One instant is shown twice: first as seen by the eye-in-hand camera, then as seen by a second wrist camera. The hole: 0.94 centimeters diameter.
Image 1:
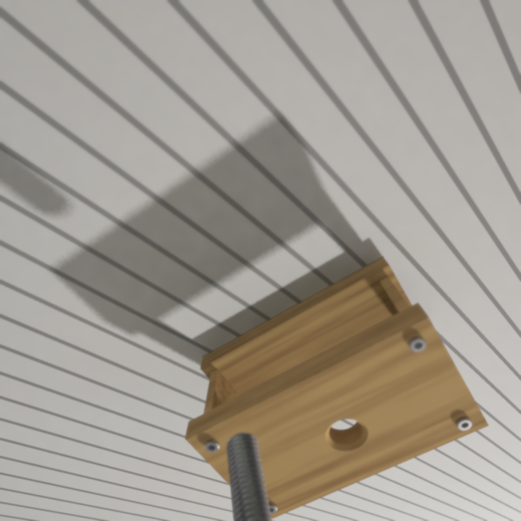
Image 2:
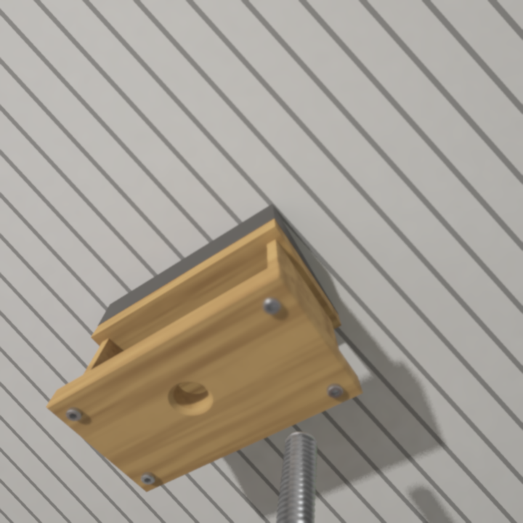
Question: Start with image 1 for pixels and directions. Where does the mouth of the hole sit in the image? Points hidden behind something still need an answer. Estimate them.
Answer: (346, 435)

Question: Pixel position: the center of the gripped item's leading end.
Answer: (241, 443)

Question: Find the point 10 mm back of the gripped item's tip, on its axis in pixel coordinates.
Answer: (246, 479)

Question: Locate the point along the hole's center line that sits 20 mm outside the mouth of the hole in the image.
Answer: (364, 505)

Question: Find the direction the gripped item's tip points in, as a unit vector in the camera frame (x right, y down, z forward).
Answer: [-0.15, -0.39, 0.91]

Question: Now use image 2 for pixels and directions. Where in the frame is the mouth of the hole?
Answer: (190, 398)

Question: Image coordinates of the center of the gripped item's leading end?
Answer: (301, 442)

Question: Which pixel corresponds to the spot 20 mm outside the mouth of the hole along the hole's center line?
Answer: (175, 468)

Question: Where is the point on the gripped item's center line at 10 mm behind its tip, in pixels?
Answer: (298, 479)

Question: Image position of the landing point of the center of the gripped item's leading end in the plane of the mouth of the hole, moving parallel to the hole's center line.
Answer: (298, 416)

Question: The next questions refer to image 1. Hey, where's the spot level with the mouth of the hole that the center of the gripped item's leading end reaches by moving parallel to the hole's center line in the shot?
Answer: (243, 418)

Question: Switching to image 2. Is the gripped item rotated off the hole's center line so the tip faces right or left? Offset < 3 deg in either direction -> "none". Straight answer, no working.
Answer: right

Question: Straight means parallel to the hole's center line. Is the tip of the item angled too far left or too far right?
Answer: Too far right

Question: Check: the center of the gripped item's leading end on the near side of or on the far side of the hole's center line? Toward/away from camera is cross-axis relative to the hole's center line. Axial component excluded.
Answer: far side

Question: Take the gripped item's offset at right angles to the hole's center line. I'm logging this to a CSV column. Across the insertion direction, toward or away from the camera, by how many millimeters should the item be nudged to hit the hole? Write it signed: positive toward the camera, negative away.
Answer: 4.6

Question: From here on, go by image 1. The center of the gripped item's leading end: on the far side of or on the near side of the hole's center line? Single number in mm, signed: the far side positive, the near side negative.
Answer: -9.3
